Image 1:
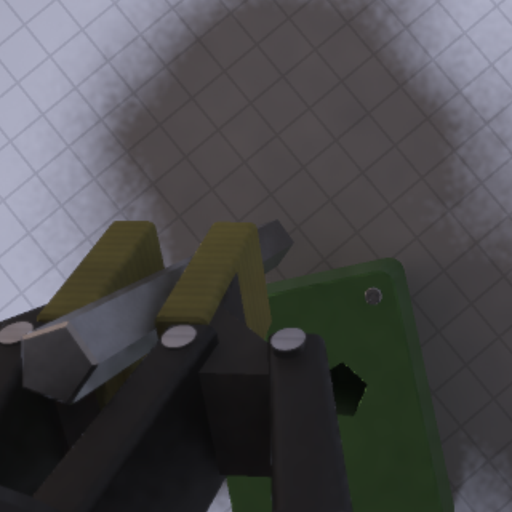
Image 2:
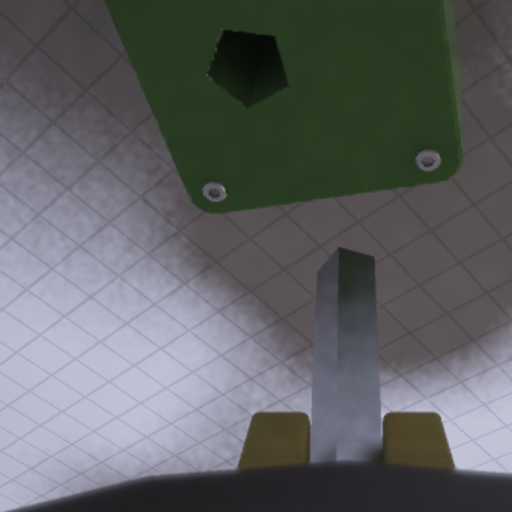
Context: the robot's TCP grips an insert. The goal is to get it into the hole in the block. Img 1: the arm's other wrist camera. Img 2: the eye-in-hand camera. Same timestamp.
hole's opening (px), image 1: [339, 391]
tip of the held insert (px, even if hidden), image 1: [271, 241]
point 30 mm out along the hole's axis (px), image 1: [318, 429]
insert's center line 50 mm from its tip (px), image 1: [184, 290]
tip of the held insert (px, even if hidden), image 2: [348, 270]
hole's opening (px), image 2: [247, 67]
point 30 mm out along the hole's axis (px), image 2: [211, 185]
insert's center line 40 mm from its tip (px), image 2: [349, 435]
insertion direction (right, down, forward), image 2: [0.08, -0.76, 0.64]
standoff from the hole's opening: 4.6 mm
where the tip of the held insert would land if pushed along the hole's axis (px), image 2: [350, 253]
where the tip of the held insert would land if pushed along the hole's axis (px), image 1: [275, 240]
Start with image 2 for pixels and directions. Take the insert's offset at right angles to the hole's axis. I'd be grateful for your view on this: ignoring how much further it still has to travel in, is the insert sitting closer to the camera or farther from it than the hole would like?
farther
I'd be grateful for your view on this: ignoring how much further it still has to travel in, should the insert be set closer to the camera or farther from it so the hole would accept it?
closer
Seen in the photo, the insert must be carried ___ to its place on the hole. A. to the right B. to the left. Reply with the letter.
B
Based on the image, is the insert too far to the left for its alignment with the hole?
No
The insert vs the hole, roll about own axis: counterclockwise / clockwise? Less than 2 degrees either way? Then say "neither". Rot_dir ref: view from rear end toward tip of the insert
clockwise
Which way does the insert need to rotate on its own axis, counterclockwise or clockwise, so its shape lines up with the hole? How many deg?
counterclockwise, 12 degrees
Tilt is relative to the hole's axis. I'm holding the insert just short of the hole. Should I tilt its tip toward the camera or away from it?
Toward the camera.
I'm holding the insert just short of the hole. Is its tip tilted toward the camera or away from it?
Away from the camera.
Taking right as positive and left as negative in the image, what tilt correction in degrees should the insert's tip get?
3°
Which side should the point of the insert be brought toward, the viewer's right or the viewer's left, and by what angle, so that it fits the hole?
The viewer's right, 3°
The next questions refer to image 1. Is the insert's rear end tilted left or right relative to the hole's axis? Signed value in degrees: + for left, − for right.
+4
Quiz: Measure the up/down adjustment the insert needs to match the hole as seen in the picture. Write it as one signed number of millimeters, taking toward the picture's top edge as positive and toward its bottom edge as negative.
-34.5 mm
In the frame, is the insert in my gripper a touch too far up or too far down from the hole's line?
up
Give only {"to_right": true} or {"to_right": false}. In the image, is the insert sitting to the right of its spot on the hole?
{"to_right": false}
